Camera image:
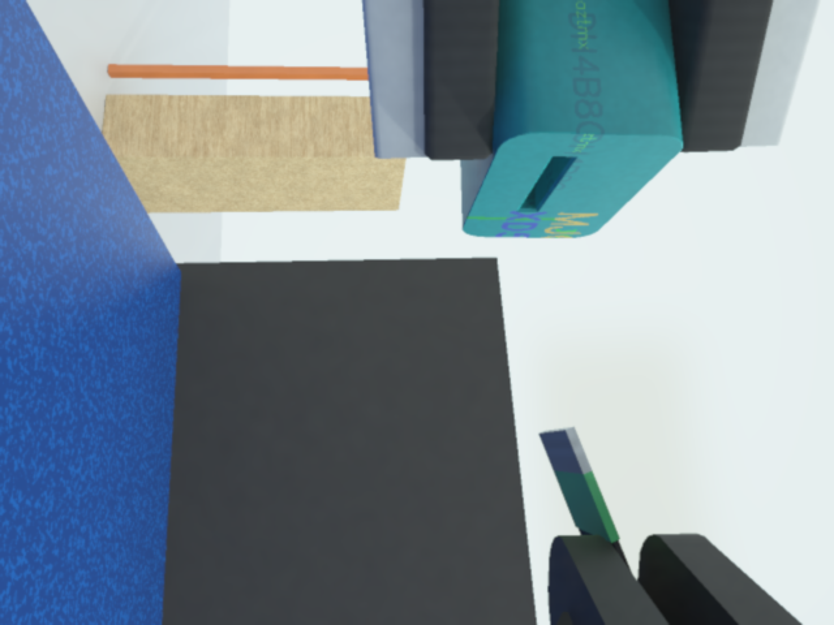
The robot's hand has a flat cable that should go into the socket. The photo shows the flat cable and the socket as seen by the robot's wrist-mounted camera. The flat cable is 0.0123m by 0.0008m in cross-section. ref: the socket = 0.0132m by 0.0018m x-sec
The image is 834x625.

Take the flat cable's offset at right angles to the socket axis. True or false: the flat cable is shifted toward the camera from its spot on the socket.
False

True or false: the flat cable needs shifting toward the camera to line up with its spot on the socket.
True

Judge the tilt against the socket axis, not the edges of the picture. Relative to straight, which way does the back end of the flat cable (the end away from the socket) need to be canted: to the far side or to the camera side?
Camera side

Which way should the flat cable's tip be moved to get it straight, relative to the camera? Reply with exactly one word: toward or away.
away

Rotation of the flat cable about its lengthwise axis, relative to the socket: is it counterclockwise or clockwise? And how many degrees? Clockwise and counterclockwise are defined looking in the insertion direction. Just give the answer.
4 degrees counterclockwise

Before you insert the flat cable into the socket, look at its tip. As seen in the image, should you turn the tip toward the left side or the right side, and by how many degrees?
The right side, 19 degrees
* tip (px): (554, 430)
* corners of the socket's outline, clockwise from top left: (553, 157), (573, 158), (535, 211), (519, 211)
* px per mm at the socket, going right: 10.5
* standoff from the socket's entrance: 23.2 mm
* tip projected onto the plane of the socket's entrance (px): (542, 200)
